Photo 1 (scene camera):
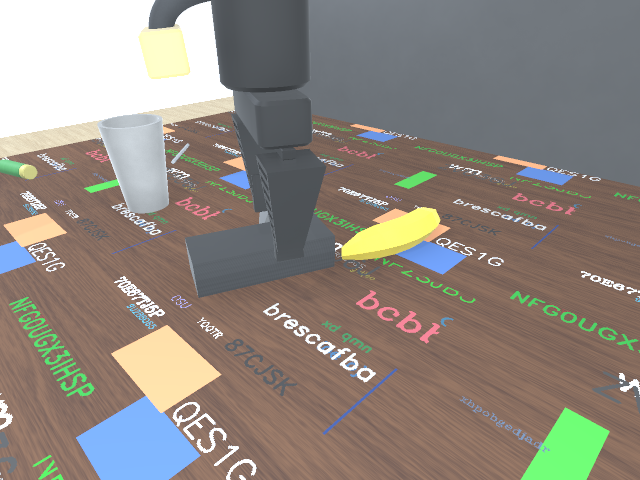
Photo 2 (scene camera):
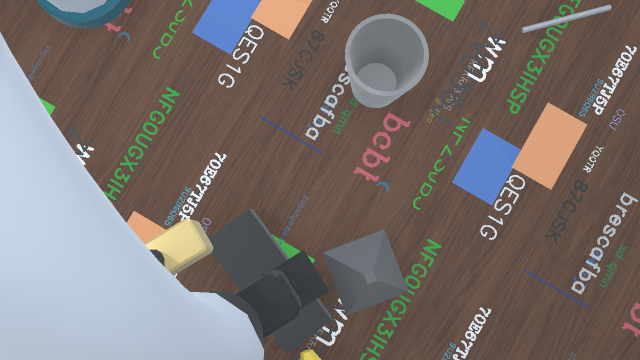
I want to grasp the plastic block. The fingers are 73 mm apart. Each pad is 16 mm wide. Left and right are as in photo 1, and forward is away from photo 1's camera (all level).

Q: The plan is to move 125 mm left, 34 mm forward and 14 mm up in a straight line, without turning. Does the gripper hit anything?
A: No
